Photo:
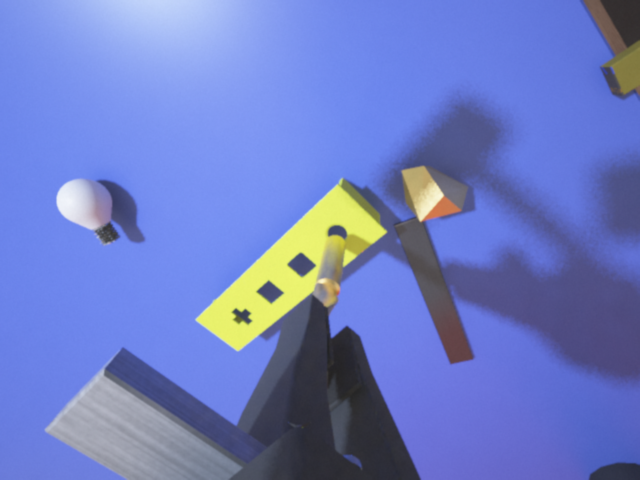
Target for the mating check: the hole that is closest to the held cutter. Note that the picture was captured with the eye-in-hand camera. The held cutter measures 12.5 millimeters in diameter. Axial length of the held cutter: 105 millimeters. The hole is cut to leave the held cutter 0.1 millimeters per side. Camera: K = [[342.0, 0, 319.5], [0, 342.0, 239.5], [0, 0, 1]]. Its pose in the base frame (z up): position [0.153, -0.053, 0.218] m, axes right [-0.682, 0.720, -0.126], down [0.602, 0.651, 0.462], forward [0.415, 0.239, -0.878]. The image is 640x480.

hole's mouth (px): [337, 234]
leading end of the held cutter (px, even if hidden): [335, 243]
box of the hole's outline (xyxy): [327, 225, 347, 243]
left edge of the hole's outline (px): [327, 232]
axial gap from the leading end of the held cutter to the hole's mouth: 12.5 mm
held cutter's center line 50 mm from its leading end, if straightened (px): [326, 294]
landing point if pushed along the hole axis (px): [337, 234]
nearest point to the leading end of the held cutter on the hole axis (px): [335, 243]
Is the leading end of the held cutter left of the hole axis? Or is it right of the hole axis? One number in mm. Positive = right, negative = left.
-0.1
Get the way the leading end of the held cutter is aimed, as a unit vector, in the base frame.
[0.00, 0.00, -1.00]
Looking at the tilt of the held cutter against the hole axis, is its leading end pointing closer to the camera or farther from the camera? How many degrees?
0 deg
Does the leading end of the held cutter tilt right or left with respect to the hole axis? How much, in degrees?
0 deg
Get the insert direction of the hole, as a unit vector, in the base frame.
[0.00, 0.00, -1.00]
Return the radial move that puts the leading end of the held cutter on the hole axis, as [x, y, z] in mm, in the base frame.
[0.0, 0.1, 0.0]
